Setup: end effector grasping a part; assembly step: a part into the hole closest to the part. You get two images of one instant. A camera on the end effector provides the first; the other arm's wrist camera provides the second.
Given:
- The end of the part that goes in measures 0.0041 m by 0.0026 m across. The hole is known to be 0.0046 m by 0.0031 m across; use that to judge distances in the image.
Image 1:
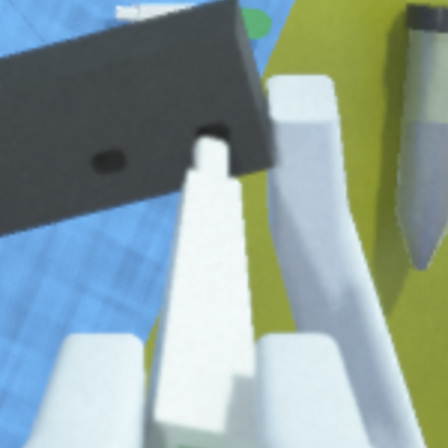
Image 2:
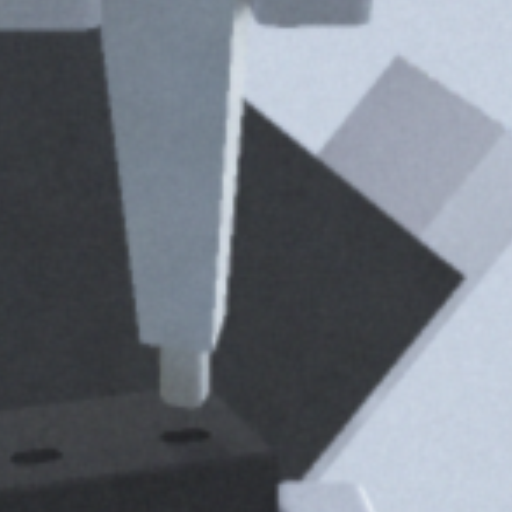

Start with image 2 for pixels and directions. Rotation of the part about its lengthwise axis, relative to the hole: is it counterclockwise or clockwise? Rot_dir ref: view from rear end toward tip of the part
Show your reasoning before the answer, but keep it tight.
Across its tip, its midline runs from (164, 395) to (202, 401)
Matched to the hole, that would run from (165, 402) to (201, 393)
So it's rolled about 31° clockwise
So: clockwise
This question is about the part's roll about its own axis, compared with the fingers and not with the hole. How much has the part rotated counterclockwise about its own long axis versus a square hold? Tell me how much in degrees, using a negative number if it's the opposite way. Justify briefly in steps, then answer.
Across its tip, its midline runs from (164, 395) to (202, 401)
Square in the fingers, that would run from (164, 398) to (203, 397)
So it's rolled about 15° clockwise
So: -15
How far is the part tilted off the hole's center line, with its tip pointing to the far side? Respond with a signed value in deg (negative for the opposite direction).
+21
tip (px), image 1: (211, 146)
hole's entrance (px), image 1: (212, 136)
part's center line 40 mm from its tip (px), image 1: (199, 396)
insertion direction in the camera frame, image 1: [0.03, -0.29, 0.96]
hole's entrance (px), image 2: (185, 435)
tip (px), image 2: (183, 398)
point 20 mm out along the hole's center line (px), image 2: (179, 219)
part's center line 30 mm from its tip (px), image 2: (179, 117)
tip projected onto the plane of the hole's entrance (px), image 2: (184, 436)
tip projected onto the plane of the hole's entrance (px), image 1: (211, 136)
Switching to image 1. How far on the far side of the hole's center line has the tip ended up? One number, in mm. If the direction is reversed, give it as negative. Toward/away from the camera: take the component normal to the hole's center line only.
+0.1
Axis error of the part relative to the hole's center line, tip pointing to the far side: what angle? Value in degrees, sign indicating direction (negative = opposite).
-21
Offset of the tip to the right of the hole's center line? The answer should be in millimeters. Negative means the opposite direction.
-0.1
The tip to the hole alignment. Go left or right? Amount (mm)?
right, 0.1 mm
